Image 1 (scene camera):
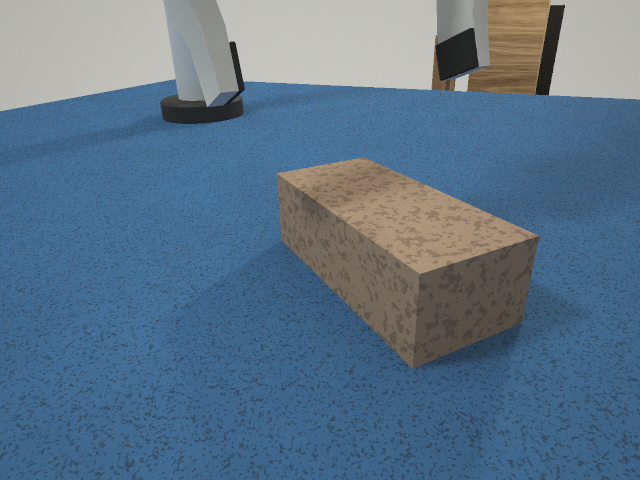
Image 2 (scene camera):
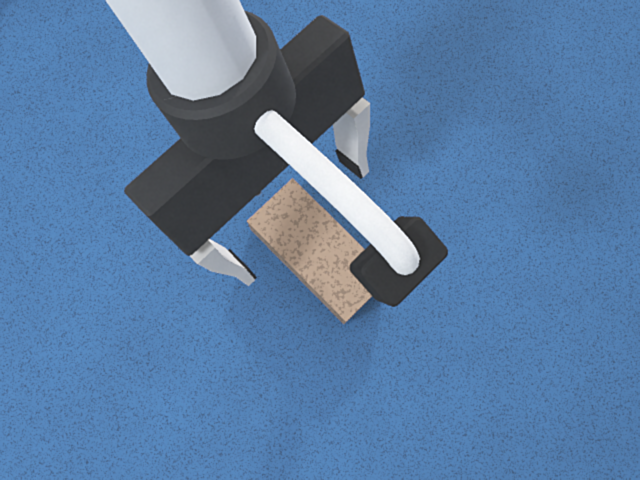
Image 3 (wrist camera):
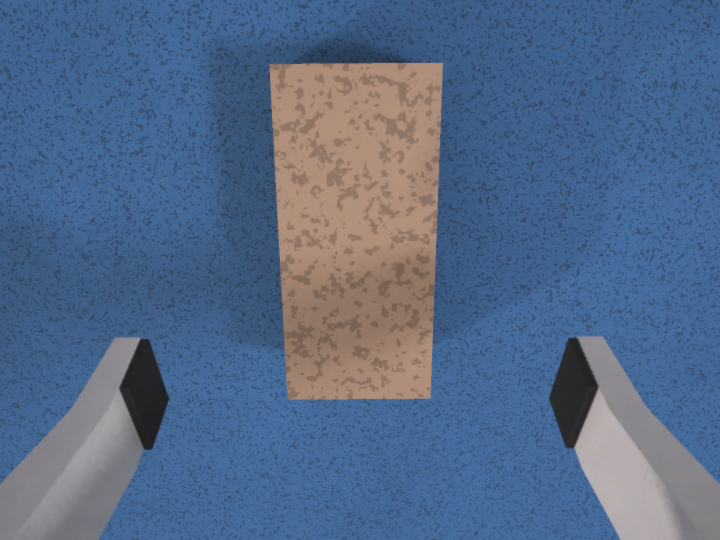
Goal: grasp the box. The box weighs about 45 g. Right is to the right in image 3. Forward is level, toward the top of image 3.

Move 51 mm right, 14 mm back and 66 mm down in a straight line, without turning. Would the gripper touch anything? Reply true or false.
true
